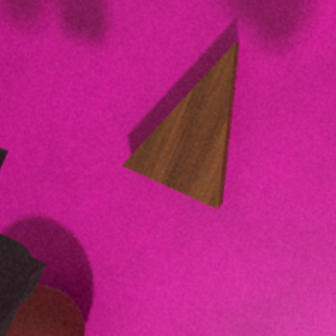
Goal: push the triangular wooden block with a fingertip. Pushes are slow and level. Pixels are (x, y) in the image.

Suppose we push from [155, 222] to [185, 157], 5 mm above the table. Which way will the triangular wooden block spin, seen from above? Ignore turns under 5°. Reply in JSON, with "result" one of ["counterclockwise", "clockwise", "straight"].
{"result": "straight"}
